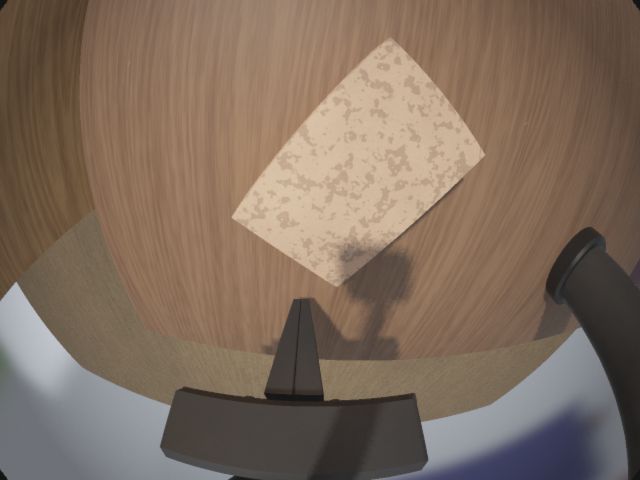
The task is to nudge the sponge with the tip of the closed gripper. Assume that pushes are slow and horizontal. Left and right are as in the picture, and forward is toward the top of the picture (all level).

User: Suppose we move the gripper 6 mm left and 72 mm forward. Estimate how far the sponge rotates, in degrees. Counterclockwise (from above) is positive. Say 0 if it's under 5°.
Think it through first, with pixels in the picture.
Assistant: The push goes from [301, 302] to [281, 198].
In the picture, it goes mostly up.
The center of mass is at [357, 170].
The push's line passes left of the center of mass.
Pushing up, left of the center of mass, turns it clockwise.
Answer: -20
